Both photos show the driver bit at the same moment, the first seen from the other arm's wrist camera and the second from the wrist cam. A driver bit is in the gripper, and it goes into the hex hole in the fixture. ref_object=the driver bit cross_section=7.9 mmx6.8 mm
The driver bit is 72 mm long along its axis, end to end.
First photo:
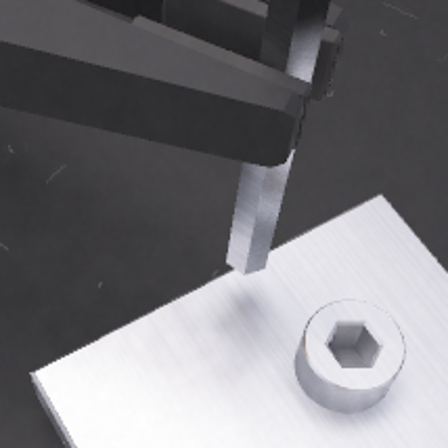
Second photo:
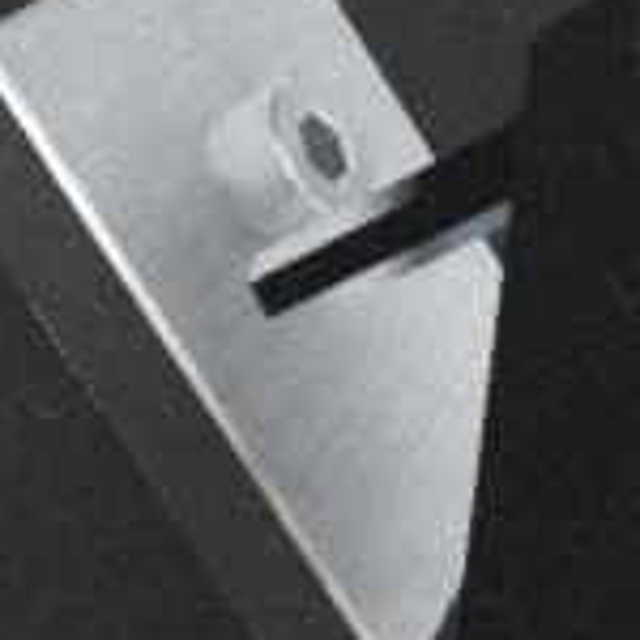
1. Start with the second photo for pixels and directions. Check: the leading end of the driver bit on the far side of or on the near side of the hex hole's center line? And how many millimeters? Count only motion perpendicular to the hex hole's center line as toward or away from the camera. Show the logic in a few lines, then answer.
The second photo: leading end at [273, 293], hex hole at [327, 145]
The first photo: leading end at [246, 257], hex hole at [354, 343]
Let g be the gap along the axis, d the offset away from the second photo's camera, and s the offset downward in the second photo
s ≈ 10.8 mm
In the second photo it looks -11.1 mm out along the axis: 0.86 g + 0.52 d - 0.02 s = -11.1
In the first photo it looks 5.8 mm out along the axis: 0.48 g - 0.59 d - 0.65 s = 5.8
Solving: g = 0.3 mm, d = -21.5 mm
So: 21.5 mm to the near side
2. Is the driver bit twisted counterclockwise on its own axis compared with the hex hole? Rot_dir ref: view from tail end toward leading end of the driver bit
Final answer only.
Yes
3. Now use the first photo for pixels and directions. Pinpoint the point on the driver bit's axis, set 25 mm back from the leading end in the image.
[265, 167]
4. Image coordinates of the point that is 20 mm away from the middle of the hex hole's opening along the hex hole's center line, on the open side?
[383, 283]
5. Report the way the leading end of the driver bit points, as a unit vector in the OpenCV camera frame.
[-0.01, 0.44, 0.90]
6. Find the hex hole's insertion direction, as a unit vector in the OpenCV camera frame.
[0.00, 0.44, 0.90]
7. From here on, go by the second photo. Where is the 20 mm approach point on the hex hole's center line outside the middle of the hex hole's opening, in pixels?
[476, 67]
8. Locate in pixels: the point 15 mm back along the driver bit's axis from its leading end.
[394, 231]
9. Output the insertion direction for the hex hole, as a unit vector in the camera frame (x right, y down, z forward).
[-0.80, 0.43, 0.42]
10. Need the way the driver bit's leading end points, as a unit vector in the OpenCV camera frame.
[-0.79, 0.44, 0.42]
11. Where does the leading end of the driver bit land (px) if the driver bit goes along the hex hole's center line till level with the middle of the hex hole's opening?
[271, 293]
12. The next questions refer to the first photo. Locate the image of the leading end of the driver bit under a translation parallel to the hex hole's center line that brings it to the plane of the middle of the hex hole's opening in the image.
[246, 258]
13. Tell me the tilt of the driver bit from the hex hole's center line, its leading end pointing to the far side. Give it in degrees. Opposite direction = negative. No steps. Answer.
-1
